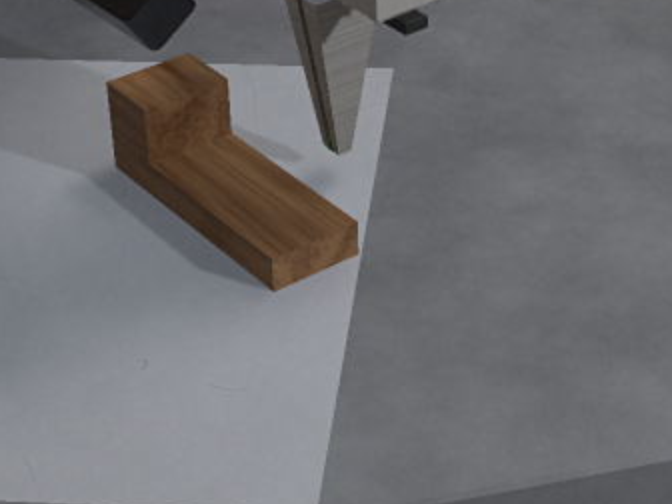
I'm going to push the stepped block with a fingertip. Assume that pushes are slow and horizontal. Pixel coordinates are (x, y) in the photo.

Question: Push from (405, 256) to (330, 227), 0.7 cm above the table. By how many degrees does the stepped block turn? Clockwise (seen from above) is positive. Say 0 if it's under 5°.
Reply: 0
